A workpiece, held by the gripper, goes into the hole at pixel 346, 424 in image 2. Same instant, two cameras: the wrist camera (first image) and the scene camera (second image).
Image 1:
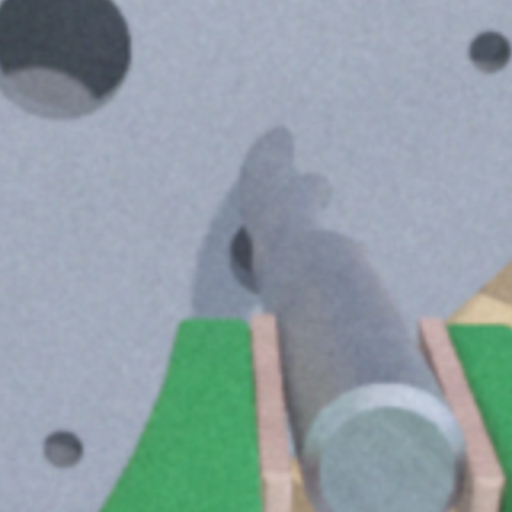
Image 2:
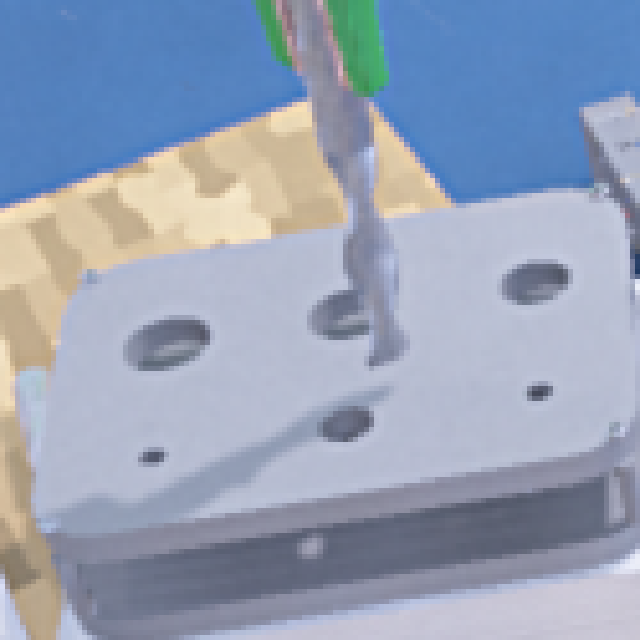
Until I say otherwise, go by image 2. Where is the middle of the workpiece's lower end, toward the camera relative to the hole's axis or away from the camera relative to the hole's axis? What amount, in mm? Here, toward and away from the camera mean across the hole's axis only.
Away, 9.1 mm
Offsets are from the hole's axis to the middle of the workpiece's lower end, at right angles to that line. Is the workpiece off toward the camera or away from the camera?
away from the camera
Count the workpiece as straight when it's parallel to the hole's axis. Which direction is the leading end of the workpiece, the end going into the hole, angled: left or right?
left
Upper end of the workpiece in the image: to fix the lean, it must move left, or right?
left
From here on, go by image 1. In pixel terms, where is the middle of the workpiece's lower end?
[274, 167]
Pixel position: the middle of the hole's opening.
[270, 256]
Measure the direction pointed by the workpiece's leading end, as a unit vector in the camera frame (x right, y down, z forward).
[-0.03, -0.12, 0.99]
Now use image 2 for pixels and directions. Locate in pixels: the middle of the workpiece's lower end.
[388, 355]
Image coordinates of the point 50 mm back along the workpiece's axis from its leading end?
[351, 167]
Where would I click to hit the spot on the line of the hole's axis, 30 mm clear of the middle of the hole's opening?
[313, 318]
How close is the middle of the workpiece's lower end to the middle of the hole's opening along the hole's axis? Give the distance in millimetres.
8.9 mm
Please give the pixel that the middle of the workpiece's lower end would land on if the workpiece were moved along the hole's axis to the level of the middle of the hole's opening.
[397, 386]
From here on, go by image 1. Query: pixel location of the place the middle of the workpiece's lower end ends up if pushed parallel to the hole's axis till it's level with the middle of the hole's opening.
[272, 150]
